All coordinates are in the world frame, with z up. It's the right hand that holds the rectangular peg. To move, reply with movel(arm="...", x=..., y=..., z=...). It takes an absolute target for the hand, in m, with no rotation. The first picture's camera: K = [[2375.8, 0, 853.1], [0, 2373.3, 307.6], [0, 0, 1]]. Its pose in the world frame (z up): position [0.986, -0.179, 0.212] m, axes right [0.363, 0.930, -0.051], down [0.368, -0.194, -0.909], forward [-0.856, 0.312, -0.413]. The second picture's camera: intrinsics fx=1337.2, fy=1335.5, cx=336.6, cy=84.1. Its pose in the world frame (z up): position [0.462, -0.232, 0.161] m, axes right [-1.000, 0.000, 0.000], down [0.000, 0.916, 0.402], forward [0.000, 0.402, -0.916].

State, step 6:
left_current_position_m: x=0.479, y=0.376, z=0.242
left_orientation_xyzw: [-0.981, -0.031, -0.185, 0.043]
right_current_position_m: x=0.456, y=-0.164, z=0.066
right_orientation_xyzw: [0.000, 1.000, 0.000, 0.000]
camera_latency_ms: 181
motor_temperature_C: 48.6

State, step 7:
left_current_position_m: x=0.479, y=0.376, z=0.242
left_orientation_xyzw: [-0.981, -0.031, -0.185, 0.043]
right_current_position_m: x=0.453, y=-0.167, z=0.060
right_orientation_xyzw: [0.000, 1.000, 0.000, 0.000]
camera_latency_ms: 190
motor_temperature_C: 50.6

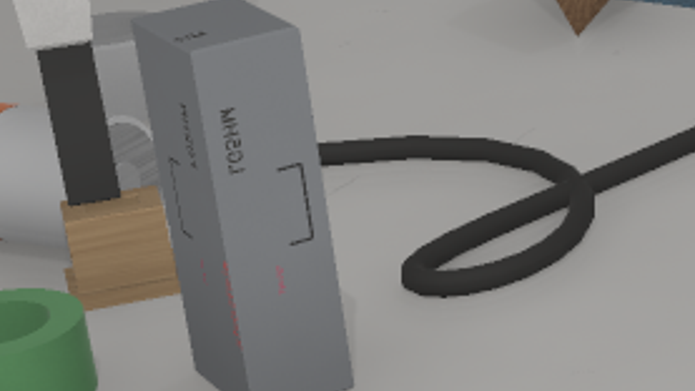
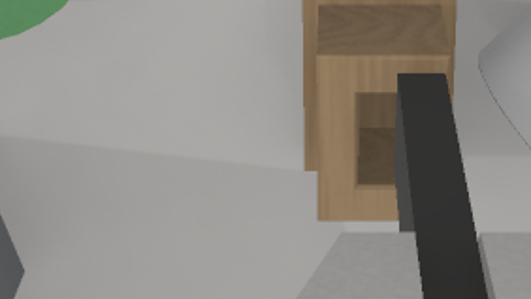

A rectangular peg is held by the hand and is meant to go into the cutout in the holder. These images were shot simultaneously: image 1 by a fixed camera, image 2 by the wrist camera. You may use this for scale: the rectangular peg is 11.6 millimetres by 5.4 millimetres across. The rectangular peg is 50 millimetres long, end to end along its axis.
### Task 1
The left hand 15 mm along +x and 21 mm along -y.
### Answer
movel(arm="left", x=0.494, y=0.355, z=0.242)
